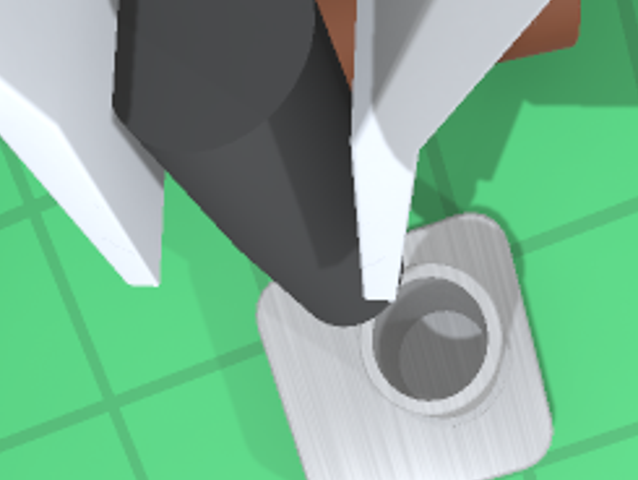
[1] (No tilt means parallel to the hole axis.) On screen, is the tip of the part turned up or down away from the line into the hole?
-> down
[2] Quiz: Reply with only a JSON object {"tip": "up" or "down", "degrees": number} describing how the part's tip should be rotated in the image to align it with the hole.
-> {"tip": "up", "degrees": 17.9}
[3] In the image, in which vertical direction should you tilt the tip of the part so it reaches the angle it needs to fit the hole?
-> Up
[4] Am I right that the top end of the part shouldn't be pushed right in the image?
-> No
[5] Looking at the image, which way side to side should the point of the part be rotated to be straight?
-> Left
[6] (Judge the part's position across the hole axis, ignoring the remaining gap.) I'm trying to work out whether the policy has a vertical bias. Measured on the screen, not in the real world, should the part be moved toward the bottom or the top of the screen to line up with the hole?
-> Bottom
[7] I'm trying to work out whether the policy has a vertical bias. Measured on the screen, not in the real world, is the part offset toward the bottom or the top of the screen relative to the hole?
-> Top
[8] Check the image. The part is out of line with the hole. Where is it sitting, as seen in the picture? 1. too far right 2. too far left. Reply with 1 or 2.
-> 2
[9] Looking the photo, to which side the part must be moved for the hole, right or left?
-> Right
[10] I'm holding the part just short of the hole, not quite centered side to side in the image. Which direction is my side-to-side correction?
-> Rightward.
